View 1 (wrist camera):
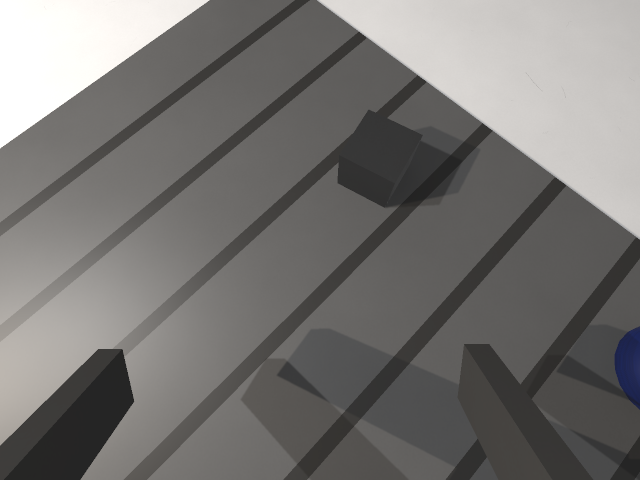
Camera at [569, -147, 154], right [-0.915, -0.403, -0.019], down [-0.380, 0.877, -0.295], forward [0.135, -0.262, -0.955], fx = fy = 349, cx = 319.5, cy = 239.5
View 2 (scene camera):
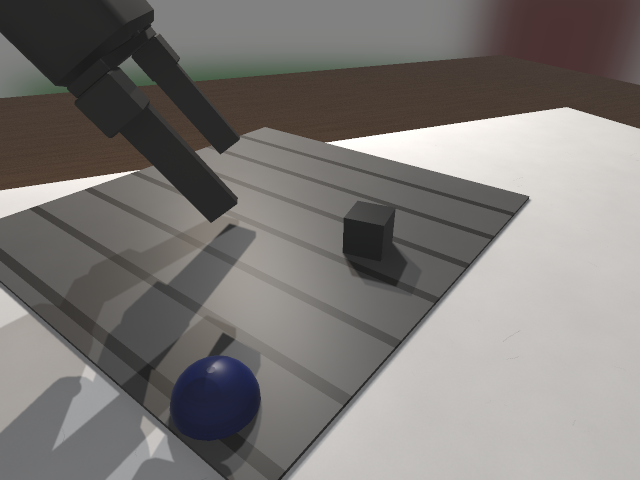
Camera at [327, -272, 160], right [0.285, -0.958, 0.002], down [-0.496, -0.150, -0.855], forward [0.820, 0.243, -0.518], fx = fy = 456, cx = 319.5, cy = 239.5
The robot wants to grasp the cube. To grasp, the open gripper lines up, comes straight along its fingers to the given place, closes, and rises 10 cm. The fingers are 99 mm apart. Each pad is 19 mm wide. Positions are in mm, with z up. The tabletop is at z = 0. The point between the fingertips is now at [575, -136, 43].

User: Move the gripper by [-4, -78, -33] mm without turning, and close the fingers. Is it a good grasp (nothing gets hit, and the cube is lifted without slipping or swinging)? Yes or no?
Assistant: No
